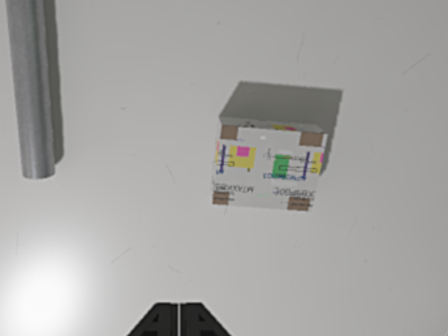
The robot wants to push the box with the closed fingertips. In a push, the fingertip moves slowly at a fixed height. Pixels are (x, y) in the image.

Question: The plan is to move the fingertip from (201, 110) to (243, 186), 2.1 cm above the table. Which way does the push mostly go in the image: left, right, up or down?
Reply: down

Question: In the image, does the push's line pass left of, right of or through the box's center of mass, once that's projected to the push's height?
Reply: Left of it

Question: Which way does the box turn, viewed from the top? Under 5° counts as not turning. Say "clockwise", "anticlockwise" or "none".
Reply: anticlockwise
